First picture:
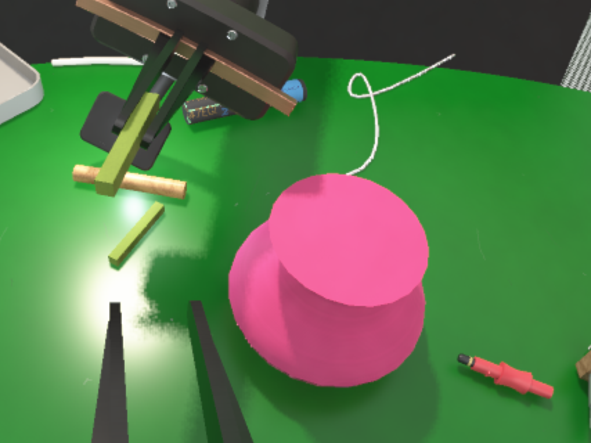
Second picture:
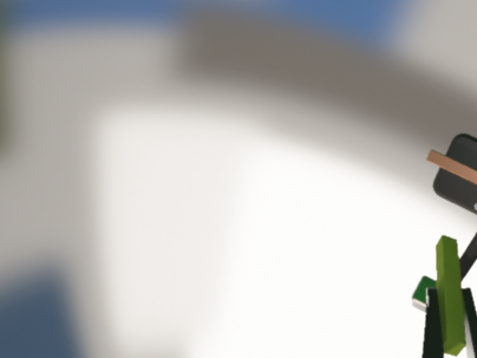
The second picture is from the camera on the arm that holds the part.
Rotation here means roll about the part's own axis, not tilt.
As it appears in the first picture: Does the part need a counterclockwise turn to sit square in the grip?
No
